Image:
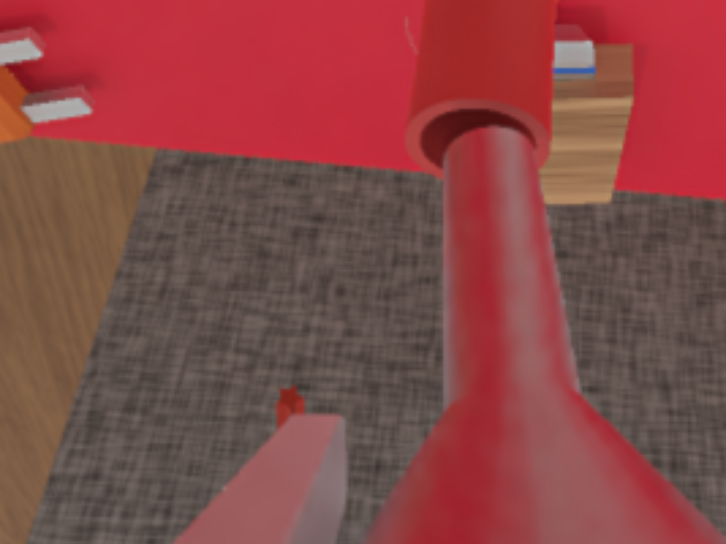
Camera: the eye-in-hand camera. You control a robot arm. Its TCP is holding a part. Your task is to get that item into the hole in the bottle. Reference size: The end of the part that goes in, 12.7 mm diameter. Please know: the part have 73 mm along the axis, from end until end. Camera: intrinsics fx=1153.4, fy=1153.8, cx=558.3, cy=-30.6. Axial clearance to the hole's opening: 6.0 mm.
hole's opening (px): [477, 144]
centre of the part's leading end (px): [489, 159]
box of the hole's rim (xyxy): [419, 108, 536, 178]
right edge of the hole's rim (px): [536, 149]
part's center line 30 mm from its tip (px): [513, 406]
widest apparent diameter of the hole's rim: 117 px
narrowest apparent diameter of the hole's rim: 70 px
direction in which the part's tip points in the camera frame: [-0.12, -0.62, 0.78]
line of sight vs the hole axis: 54 deg
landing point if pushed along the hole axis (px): [493, 116]
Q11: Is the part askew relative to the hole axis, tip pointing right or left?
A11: left
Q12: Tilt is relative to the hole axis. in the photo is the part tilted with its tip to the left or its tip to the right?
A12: left
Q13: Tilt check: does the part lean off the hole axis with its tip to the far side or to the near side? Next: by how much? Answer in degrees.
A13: far side, 7 deg
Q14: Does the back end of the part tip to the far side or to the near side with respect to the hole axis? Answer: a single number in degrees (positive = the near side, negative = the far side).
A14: 7
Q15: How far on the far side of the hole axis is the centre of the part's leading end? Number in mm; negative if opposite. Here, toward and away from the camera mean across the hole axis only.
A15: -5.7
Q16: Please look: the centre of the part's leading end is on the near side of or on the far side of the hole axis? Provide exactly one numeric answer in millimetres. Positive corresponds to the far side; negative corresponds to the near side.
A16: -5.7
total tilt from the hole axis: 10 deg
